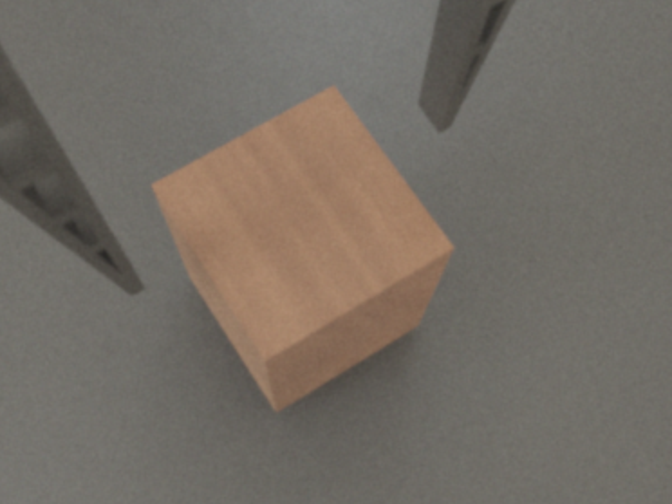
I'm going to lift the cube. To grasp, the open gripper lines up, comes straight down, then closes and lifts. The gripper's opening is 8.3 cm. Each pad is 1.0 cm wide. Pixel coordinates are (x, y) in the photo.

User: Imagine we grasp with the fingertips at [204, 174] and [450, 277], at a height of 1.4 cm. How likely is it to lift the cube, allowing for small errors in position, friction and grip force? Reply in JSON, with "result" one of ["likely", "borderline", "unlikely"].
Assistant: {"result": "unlikely"}
